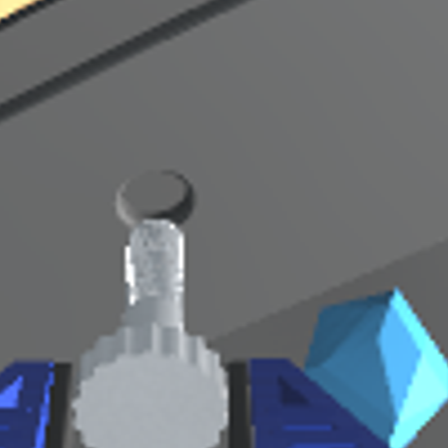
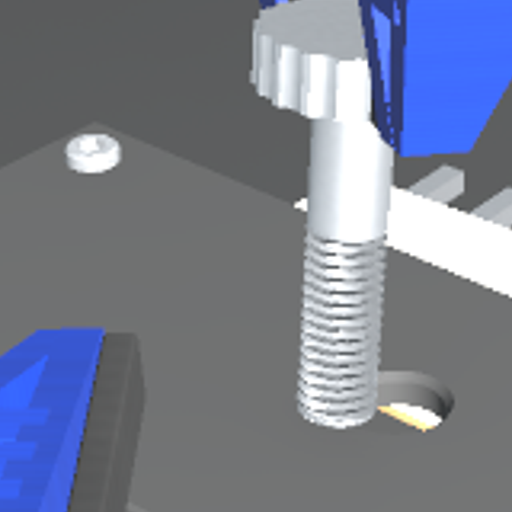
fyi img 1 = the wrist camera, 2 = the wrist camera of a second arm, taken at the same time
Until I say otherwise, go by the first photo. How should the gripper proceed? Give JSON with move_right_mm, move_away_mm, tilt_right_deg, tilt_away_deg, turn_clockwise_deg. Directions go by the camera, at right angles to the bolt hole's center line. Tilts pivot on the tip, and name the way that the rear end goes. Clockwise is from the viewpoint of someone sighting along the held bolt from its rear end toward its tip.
{"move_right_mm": 0.3, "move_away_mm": -4.9, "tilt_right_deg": 4, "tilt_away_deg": 8, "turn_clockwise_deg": 0}
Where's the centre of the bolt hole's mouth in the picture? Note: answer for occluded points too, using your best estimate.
(155, 201)
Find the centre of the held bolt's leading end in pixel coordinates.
(156, 240)
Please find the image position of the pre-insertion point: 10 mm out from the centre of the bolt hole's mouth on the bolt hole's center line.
(161, 263)
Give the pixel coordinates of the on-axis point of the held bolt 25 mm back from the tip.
(151, 383)
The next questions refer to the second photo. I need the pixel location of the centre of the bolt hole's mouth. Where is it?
(397, 401)
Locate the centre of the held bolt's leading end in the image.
(336, 410)
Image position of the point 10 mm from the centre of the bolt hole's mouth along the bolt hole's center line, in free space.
(394, 287)
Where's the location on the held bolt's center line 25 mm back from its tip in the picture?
(356, 90)
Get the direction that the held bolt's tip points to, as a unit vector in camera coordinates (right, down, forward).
[-0.09, 0.88, 0.46]
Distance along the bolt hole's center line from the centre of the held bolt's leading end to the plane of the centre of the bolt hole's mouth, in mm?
1 mm
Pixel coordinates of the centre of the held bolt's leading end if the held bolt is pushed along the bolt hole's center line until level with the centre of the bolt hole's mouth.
(336, 416)
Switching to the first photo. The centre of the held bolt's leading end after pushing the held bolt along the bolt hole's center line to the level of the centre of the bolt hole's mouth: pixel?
(155, 236)
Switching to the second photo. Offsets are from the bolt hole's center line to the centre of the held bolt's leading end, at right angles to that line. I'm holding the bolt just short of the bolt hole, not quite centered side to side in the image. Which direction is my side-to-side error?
Leftward.
